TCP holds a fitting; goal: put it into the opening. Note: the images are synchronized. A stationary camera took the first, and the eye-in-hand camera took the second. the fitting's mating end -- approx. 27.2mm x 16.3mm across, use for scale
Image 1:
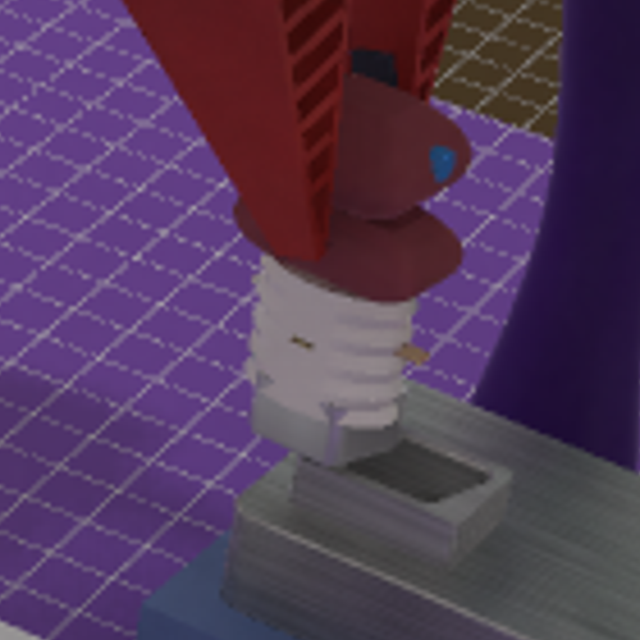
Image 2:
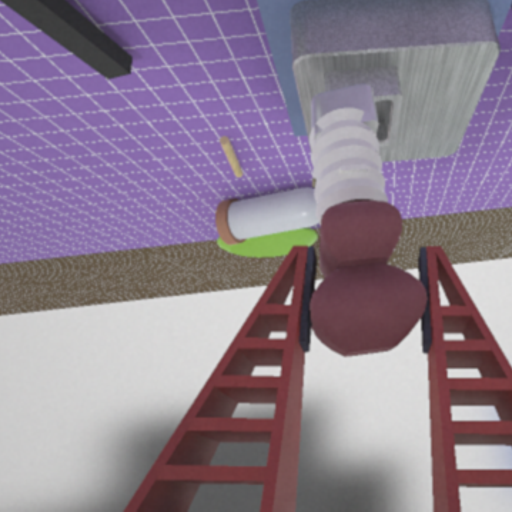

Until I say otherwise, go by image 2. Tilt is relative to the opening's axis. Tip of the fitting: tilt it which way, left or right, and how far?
2° to the right

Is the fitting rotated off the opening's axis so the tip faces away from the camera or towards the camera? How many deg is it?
away, 1°

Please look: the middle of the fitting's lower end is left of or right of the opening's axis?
left

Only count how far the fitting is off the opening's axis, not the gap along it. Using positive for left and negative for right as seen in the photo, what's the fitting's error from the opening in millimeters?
+7 mm

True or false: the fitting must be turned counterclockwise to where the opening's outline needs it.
True

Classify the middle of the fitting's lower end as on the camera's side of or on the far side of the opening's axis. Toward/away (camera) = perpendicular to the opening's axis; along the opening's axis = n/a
camera's side

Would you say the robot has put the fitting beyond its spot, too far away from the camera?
No
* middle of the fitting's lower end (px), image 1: x=312, y=433
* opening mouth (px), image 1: x=405, y=463
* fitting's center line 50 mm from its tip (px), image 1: x=357, y=177
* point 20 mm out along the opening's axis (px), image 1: x=425, y=367
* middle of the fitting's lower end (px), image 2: x=339, y=110
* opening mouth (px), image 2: x=363, y=125
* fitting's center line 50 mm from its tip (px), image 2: x=361, y=286
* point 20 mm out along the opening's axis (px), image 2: x=370, y=183
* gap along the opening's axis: 3 mm
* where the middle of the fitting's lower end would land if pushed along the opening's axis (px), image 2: x=338, y=101
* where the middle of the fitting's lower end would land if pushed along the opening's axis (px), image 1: x=310, y=448
